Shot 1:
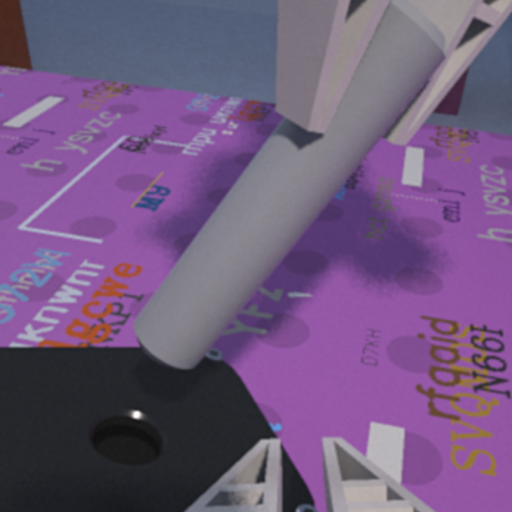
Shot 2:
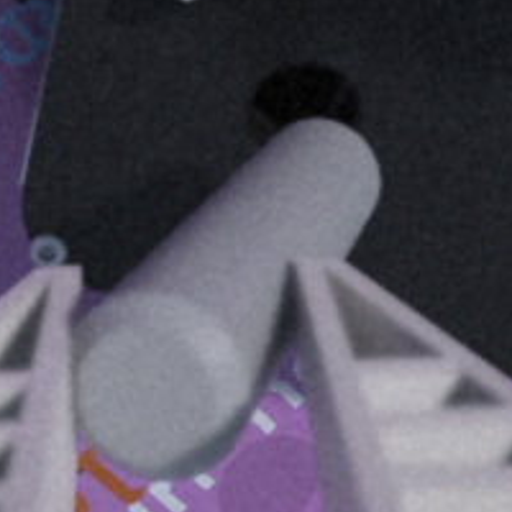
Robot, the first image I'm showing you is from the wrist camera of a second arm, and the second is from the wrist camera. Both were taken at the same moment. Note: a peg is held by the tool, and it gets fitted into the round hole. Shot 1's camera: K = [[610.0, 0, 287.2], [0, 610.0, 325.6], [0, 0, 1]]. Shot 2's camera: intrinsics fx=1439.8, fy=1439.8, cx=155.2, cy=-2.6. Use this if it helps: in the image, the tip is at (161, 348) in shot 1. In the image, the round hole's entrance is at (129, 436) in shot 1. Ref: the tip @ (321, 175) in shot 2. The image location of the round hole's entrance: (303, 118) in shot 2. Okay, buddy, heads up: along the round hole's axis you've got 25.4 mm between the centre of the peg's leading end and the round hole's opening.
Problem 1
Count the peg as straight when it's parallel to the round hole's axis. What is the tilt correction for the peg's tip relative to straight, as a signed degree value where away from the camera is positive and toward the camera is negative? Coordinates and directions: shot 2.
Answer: -13°
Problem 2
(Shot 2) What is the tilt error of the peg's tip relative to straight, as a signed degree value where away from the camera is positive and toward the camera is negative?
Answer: +13°
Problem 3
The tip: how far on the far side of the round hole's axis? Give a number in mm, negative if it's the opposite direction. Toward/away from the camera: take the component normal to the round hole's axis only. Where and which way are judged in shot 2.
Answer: -2
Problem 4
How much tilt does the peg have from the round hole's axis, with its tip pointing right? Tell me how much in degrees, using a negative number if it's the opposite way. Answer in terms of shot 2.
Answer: 14
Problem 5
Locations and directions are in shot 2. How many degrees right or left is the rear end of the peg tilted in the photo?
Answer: 14° left.
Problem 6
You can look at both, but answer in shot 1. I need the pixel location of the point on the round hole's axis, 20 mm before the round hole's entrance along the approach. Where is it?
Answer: (149, 364)
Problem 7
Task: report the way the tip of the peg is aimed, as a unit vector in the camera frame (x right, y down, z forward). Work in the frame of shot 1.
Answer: [-0.61, 0.72, 0.33]
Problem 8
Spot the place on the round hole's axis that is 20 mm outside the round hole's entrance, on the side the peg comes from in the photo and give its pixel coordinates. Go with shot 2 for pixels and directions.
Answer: (318, 171)
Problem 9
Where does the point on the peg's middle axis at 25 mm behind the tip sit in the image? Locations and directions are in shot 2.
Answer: (280, 227)
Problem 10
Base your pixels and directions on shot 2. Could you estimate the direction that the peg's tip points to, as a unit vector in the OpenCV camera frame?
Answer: [0.29, -0.11, 0.95]
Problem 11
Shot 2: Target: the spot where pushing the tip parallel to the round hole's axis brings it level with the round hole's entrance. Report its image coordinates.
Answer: (301, 106)
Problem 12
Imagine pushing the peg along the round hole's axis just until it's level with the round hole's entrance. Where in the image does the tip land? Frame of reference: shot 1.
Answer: (133, 441)
